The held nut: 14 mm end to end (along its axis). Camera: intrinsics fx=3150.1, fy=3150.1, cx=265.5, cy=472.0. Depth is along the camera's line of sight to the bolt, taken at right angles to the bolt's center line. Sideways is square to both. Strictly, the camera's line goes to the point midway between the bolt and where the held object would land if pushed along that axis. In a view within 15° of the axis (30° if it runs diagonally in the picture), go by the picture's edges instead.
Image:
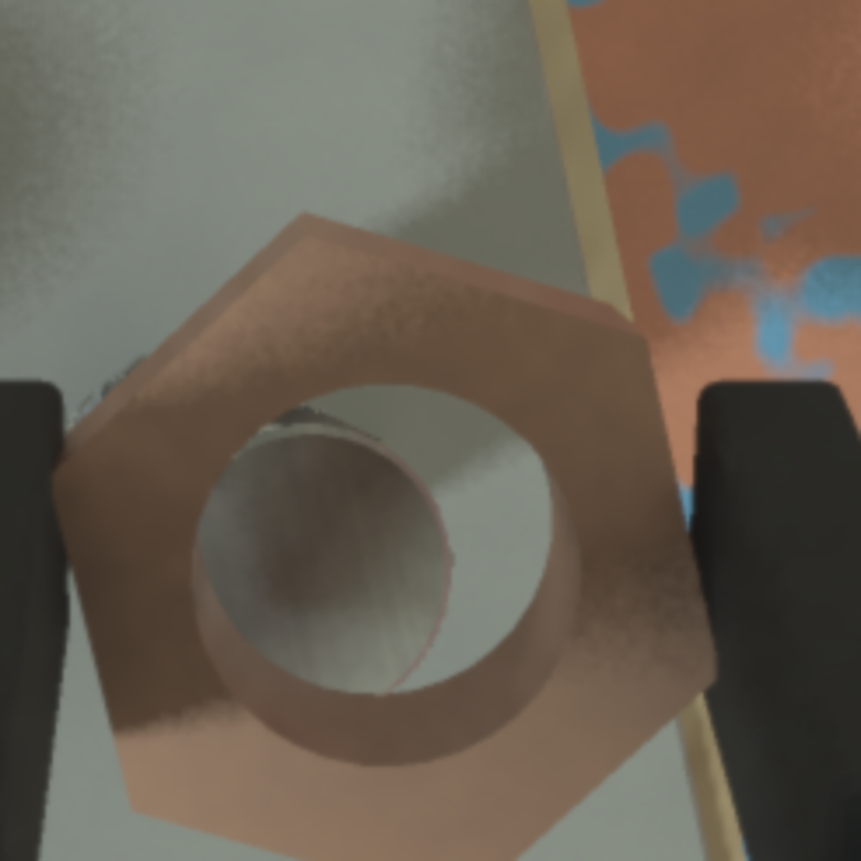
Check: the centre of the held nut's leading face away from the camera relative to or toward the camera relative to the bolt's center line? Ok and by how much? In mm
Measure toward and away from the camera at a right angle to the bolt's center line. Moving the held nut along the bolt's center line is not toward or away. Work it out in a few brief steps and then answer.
Leading end at (375, 521), bolt at (307, 578)
Gap along the axis ≈ 11.2 mm
Pushed straight on, it lands at (310, 487)
Its miss has a component of 43.4 px toward the camera
Scale that way ≈ 19.07 px/mm
Offset = 43.4 / 19.07 = 2.3 mm
So: 2.3 mm toward

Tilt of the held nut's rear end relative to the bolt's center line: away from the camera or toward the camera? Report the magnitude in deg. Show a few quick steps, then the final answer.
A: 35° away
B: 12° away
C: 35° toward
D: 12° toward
Leading end at (375, 521)
10 mm back along its center line: (382, 561)
If it were straight, that would be at (441, 556)
The difference has a component of 45.5 px toward the camera
At about 21.76 px/mm, that's 45.5 / 21.76 = 2.1 mm
Its rear end leans asin(2.1 / 10) = 12° that way, so its leading end points away from the camera
So: D

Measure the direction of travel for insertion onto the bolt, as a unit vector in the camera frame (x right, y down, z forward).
[-0.25, -0.14, 0.96]

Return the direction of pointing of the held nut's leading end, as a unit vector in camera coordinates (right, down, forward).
[0.00, -0.16, 0.99]
